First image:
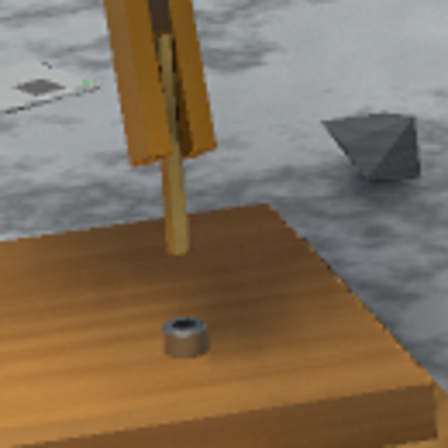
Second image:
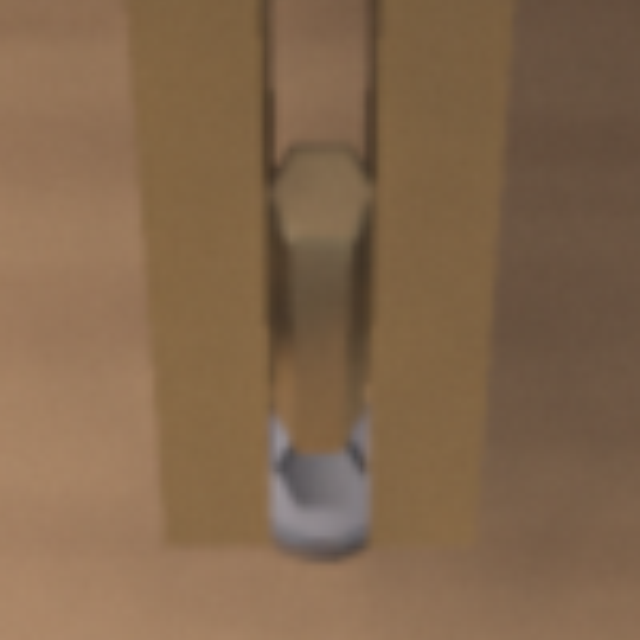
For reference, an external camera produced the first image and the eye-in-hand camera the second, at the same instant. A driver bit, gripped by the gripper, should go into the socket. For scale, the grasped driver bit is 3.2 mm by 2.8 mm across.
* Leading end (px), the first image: (178, 251)
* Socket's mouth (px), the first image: (184, 324)
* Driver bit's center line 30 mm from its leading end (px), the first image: (162, 44)
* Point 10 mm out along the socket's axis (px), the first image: (179, 256)
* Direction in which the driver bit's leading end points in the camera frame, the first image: [0.10, 0.97, 0.23]
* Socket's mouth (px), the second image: (321, 467)
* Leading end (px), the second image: (319, 415)
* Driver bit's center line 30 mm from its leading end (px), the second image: (320, 206)
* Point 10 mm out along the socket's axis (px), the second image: (321, 418)
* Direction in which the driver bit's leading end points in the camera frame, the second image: [0.00, 0.18, 0.98]
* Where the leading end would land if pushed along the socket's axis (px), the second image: (319, 469)
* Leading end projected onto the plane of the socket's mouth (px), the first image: (183, 324)
